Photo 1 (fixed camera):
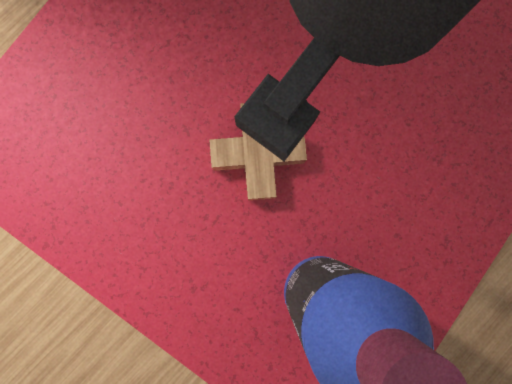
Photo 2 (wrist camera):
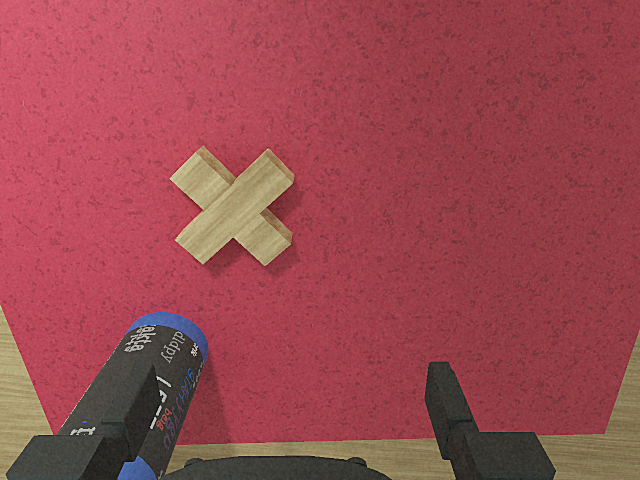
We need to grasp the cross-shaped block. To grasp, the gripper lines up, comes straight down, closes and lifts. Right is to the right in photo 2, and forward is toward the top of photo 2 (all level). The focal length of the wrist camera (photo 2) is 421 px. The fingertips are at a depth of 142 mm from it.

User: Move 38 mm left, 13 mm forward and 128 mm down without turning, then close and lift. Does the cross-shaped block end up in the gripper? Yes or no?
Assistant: Yes

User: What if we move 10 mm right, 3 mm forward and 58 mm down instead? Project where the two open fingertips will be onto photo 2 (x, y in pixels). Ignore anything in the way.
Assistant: [223, 287] and [419, 286]

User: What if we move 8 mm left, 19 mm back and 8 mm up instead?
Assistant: [136, 442] and [402, 440]
